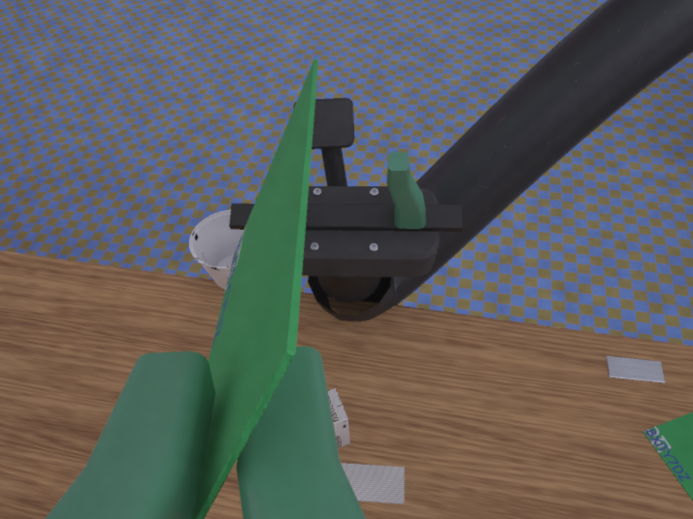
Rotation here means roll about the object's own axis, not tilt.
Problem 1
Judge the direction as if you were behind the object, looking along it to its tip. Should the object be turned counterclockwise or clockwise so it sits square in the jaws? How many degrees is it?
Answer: counterclockwise, 26°
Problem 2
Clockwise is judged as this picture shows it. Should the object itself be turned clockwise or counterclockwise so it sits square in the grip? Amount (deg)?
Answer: counterclockwise, 26°
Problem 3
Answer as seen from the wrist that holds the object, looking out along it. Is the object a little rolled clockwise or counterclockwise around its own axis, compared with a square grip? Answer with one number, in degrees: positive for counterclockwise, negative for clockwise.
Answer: -26
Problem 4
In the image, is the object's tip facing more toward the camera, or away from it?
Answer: away
